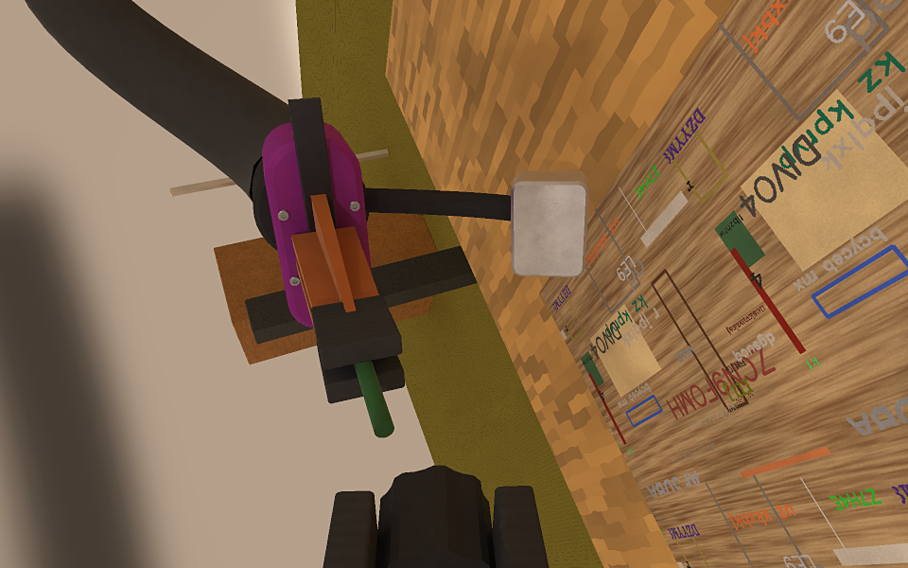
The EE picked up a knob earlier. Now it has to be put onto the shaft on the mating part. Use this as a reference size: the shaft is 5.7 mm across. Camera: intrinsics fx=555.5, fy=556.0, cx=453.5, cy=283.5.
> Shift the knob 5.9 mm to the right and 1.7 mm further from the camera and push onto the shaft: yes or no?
No. That move goes the wrong way. Swing the knob's back end 16° to the right, pivoting on its leading end. Move the knob 5.9 mm to the left and 1.7 mm further from the camera. Then push it straight on.
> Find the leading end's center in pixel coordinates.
[434, 502]
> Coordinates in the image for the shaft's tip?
[384, 429]
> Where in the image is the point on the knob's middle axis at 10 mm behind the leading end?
[435, 541]
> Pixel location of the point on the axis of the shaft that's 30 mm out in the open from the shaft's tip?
[411, 515]
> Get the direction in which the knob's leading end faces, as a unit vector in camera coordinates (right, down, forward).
[-0.04, -0.50, 0.87]
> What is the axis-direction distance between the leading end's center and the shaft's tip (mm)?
30.6
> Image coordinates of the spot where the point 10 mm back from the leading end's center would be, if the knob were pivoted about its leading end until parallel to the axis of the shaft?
[448, 538]
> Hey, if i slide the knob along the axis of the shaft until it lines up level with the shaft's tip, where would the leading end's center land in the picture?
[403, 417]
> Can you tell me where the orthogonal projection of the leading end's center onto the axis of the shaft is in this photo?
[412, 517]
